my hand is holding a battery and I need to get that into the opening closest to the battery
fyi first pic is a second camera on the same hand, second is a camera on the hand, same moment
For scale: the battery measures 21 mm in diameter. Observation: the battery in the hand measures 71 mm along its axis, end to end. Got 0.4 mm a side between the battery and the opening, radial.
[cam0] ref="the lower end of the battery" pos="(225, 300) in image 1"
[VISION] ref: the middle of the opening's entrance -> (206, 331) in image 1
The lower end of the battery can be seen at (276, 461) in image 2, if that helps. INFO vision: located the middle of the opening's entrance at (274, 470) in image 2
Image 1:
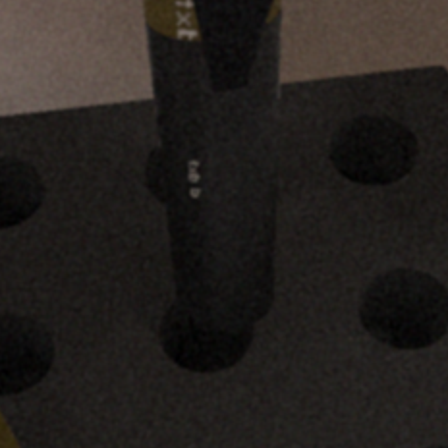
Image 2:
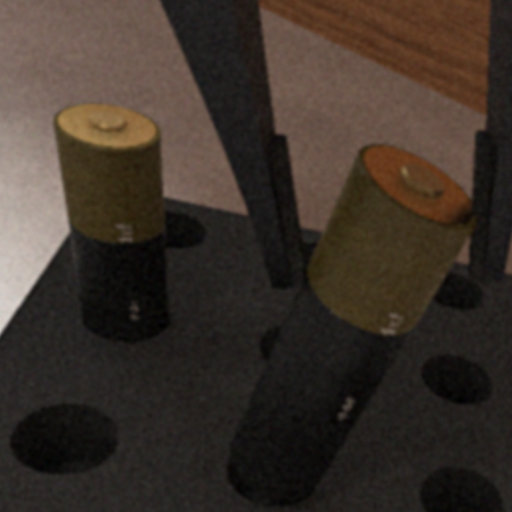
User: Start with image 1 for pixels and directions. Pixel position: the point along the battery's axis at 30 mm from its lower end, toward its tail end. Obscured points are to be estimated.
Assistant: (218, 143)
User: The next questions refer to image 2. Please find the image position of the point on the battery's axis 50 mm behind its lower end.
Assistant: (368, 285)
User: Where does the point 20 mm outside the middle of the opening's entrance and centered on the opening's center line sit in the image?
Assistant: (282, 409)
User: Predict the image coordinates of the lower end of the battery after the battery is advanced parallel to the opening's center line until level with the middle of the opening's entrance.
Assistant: (274, 485)
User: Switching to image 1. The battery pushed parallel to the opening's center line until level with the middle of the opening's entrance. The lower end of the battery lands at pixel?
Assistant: (225, 327)
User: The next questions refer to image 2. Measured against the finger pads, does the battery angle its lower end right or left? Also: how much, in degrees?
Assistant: left, 27°
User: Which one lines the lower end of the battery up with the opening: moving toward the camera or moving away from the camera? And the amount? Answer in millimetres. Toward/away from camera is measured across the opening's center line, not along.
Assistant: away, 4.4 mm
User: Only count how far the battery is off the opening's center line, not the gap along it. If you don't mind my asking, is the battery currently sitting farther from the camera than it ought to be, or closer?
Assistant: closer
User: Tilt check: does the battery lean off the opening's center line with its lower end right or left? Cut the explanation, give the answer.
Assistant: left
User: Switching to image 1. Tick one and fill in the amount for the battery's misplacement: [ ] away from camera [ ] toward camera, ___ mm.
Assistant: Away from camera, 0.9 mm
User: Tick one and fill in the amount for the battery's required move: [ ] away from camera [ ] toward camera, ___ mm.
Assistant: Toward camera, 0.9 mm
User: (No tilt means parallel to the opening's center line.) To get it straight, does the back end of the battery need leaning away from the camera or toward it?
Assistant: Toward the camera
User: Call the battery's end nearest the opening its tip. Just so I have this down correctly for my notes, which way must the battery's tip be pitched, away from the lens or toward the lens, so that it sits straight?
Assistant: Away
